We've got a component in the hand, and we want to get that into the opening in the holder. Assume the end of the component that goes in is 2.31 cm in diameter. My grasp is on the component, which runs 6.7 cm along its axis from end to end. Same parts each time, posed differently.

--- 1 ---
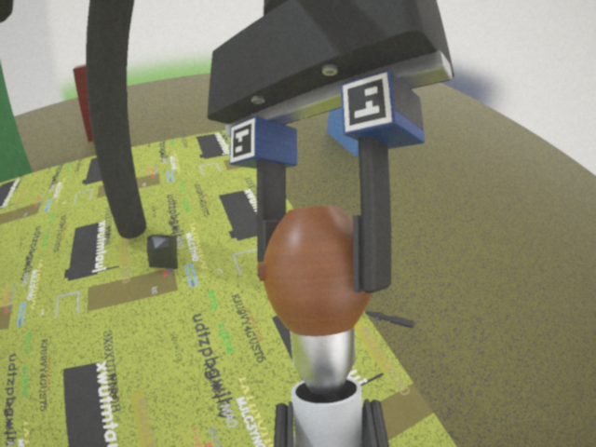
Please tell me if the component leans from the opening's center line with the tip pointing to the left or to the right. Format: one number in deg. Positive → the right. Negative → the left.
0
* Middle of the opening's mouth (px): (326, 389)
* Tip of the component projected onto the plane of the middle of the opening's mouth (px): (326, 389)
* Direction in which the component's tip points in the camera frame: [0.07, 1.00, -0.06]
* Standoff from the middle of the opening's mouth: 0.7 mm

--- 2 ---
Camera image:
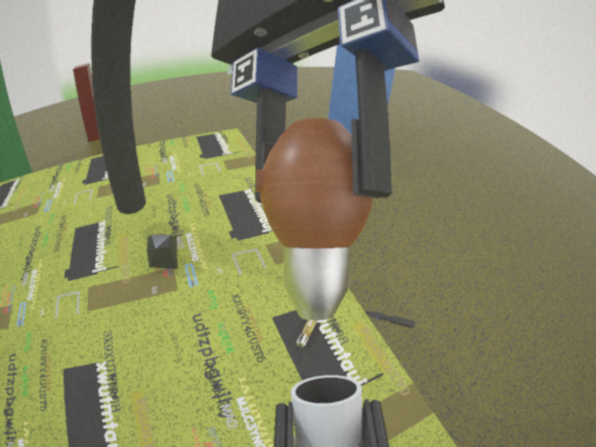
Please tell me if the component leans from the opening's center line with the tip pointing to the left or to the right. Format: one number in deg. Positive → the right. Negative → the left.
-5
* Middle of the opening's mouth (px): (326, 389)
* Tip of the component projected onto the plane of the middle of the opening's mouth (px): (321, 391)
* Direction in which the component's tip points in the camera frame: [0.00, 1.00, -0.01]
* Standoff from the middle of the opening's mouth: 29.9 mm

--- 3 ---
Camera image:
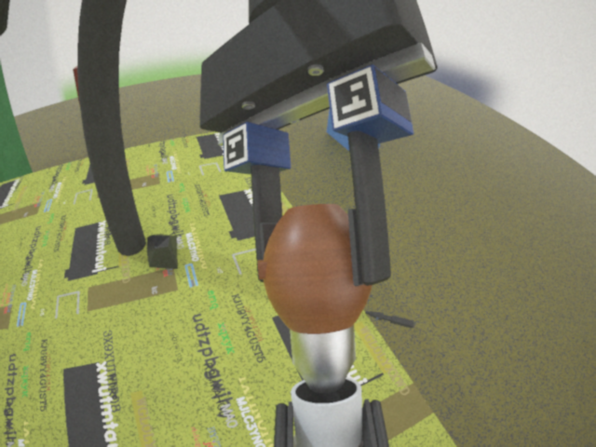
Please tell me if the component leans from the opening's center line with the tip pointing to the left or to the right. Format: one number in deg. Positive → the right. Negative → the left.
0
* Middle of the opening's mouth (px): (326, 389)
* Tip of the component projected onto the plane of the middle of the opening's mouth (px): (326, 389)
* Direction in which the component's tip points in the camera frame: [0.08, 0.99, -0.07]
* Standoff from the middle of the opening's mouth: 1.4 mm

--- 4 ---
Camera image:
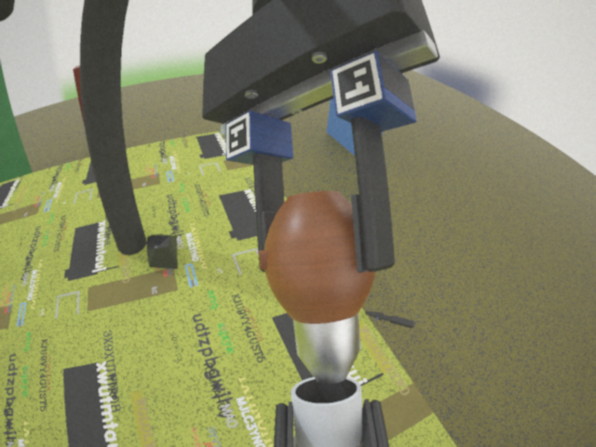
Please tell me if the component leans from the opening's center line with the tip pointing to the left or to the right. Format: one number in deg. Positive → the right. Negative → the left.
2
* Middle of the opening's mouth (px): (326, 389)
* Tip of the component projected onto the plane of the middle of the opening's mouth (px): (332, 389)
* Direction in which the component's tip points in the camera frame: [0.11, 0.99, -0.04]
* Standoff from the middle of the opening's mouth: 5.5 mm

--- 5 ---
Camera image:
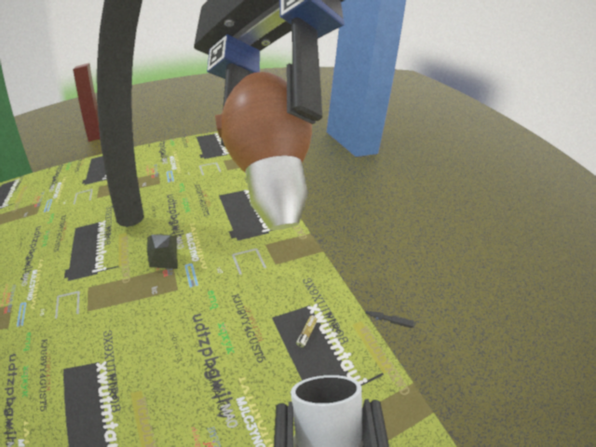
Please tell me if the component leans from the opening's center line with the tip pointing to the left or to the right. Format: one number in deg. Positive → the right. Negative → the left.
6
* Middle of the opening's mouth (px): (326, 389)
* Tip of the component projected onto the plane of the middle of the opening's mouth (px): (296, 379)
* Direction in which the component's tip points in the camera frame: [0.18, 0.97, -0.17]
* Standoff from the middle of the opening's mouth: 62.9 mm

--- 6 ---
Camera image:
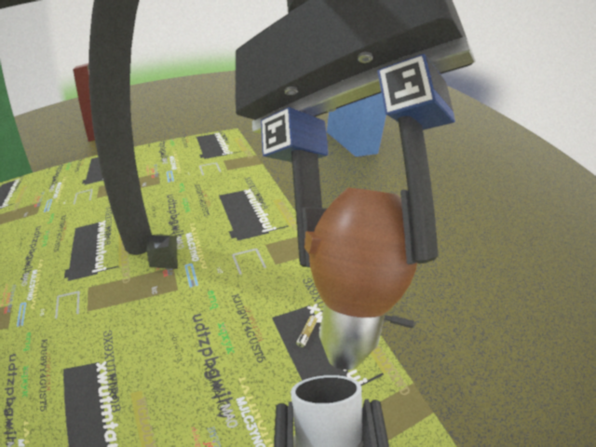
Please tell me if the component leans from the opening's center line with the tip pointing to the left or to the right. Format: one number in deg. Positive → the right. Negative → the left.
-12
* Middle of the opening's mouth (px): (326, 389)
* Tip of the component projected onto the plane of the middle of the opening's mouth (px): (344, 379)
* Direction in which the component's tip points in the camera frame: [-0.12, 0.99, 0.11]
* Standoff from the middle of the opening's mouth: 7.6 mm

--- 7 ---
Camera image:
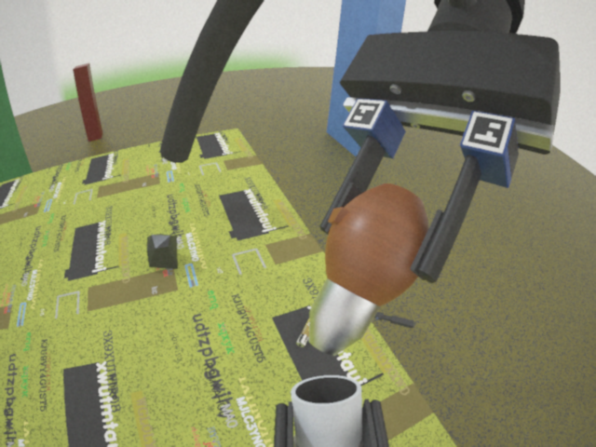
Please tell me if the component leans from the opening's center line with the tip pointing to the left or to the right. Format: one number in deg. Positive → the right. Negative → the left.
-33
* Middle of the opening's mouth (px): (326, 389)
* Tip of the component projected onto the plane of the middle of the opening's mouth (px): (324, 382)
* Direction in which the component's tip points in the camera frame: [-0.47, 0.88, -0.07]
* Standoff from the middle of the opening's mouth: 15.2 mm

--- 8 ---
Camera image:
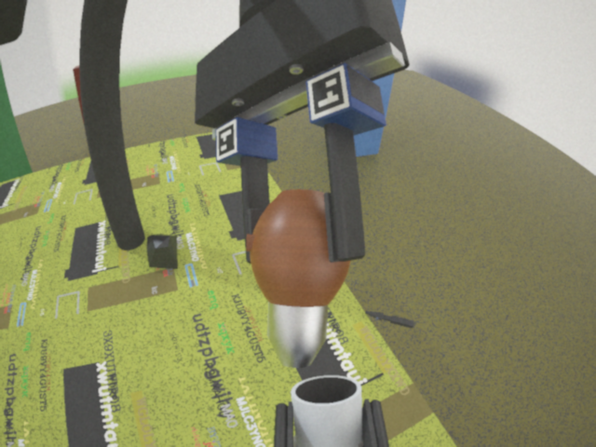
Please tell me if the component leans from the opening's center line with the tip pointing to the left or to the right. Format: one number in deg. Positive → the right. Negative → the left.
-7
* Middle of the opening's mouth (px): (326, 389)
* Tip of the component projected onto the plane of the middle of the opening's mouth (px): (297, 382)
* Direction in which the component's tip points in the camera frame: [-0.04, 0.99, -0.12]
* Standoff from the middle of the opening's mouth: 8.8 mm
